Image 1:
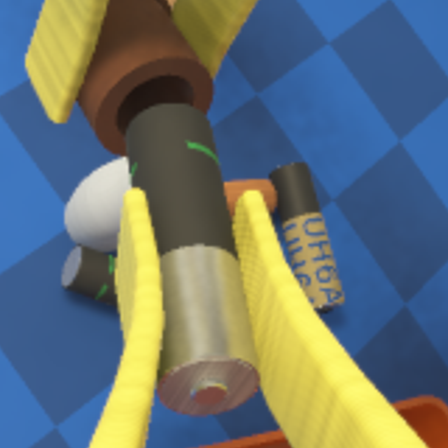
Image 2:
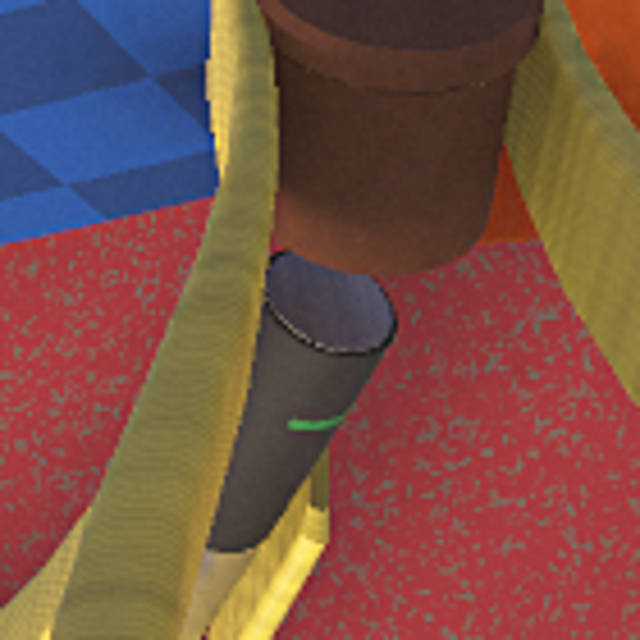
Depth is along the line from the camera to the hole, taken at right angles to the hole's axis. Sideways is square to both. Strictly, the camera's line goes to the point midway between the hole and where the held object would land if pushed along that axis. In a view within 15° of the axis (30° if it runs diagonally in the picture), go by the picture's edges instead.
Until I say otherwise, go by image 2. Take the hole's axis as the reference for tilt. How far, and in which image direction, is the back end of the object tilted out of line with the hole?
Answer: 17° to the left
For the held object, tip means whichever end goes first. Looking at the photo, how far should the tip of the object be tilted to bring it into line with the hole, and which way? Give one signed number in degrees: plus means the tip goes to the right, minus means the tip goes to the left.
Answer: -17°
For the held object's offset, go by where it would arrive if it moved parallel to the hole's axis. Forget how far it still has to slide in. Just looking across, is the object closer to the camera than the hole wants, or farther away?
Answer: closer
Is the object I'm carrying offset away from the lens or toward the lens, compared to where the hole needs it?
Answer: It's offset toward the lens.
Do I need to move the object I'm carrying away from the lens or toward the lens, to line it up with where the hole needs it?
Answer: I need to move it away from the lens.
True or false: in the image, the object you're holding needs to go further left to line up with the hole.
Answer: False
